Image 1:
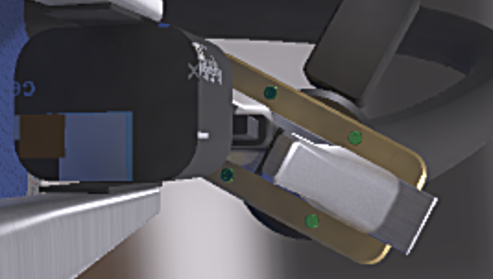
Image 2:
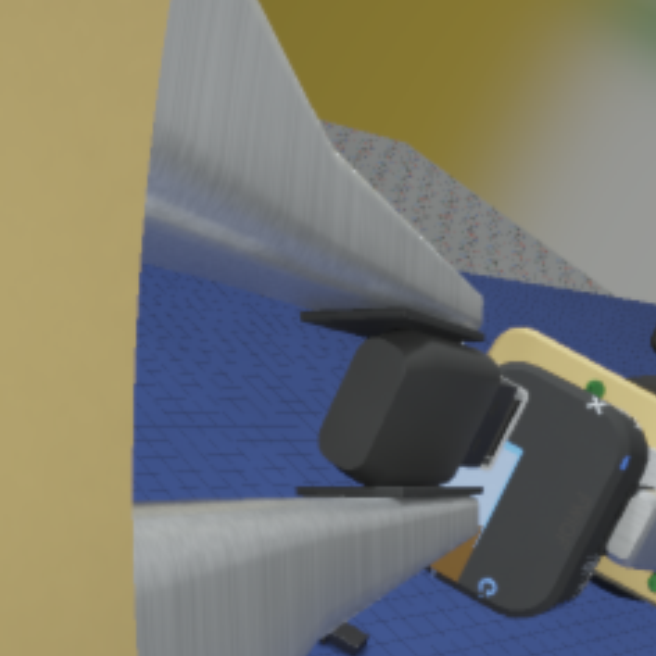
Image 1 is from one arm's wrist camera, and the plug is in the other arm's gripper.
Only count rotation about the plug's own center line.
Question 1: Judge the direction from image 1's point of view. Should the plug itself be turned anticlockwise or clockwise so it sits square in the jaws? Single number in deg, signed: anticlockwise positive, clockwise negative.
-27.6
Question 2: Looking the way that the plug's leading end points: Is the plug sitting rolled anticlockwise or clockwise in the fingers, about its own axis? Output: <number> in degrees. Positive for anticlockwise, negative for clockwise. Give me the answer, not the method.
-27.6
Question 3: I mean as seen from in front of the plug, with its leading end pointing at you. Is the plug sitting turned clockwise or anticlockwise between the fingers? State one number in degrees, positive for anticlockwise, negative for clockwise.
+27.6
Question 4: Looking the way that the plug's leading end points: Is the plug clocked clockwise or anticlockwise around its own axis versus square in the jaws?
clockwise
